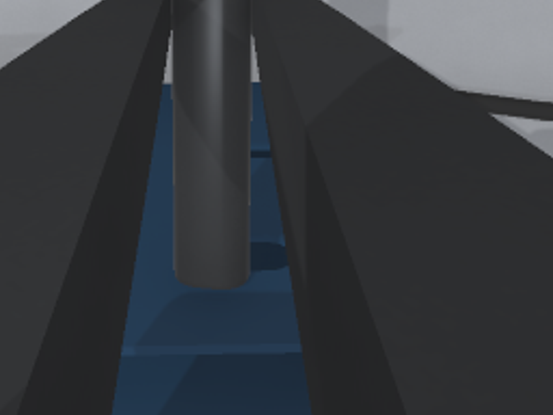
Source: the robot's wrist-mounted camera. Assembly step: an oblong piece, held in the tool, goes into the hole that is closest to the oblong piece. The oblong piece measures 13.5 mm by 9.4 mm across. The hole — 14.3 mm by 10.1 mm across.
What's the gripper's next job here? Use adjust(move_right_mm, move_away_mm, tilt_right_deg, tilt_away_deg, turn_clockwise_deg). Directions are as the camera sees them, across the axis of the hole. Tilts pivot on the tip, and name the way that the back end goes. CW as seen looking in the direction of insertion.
adjust(8.5, 6.5, -1, -5, -8)
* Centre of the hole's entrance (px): (257, 252)
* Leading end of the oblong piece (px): (211, 272)
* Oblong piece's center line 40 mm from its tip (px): (211, 61)
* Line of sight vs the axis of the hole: 51°

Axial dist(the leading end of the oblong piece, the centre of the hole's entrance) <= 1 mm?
Yes
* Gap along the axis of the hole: 1 mm
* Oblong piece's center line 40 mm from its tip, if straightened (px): (206, 70)
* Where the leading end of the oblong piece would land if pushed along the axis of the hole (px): (211, 276)
